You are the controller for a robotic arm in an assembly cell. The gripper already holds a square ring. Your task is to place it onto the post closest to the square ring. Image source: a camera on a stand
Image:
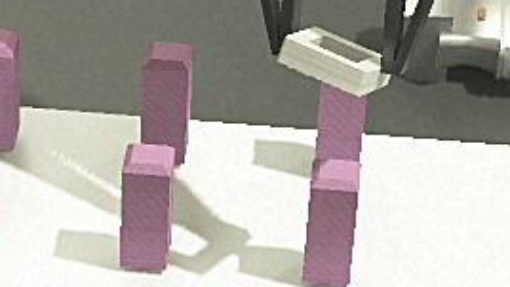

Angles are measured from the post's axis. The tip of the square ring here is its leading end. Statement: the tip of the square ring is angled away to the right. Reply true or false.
false
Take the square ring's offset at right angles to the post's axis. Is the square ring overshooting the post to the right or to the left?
left
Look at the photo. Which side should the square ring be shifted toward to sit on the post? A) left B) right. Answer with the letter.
B
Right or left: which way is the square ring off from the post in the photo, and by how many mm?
Left, 3 mm
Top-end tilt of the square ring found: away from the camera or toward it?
The top end is tilted 20° away from the camera.
